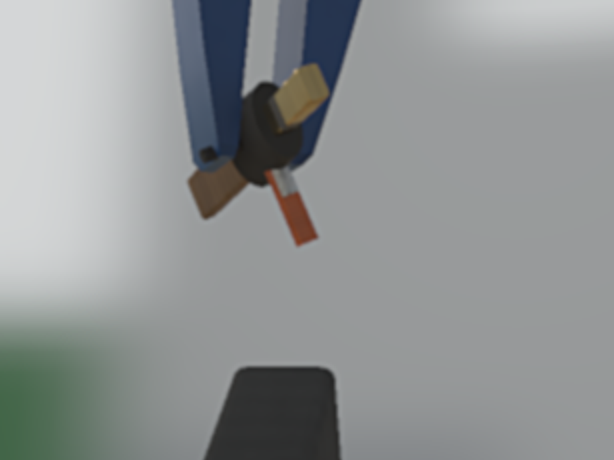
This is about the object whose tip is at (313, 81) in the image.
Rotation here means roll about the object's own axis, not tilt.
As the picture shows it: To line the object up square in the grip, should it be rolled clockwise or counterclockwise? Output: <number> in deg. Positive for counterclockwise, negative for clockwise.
-27
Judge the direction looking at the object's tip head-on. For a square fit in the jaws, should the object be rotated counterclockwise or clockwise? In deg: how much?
Clockwise, 27 degrees
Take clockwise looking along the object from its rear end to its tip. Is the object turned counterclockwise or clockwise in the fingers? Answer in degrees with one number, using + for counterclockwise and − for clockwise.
-27
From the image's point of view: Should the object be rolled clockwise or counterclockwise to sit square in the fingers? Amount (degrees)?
Clockwise, 27 degrees
